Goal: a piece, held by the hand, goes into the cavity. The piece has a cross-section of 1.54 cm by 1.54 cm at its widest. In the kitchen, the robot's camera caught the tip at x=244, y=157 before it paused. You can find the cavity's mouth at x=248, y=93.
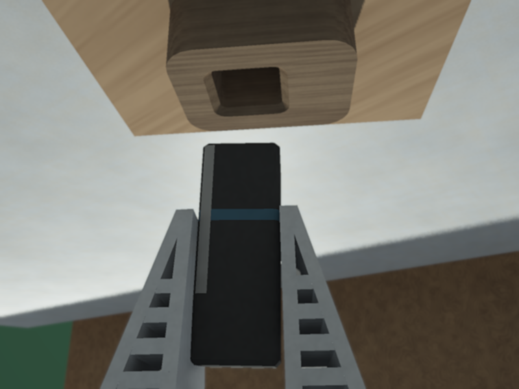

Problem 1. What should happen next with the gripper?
Shift the piece 1.0 mm to the right and 8.1 mm further from the camera. Then push it straight in.
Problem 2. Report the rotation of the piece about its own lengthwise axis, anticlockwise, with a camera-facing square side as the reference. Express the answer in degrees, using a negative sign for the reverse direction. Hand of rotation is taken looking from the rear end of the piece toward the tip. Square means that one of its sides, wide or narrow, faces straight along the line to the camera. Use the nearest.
6
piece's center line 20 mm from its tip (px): x=241, y=249
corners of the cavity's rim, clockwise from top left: x=209, y=76, x=279, y=71, x=282, y=109, x=221, y=113
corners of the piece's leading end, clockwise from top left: x=207, y=143, x=275, y=142, x=277, y=170, x=217, y=171
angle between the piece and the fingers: 6°
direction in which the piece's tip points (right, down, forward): [0.02, -0.93, 0.36]
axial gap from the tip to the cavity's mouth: 21.7 mm
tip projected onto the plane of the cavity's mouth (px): x=244, y=73
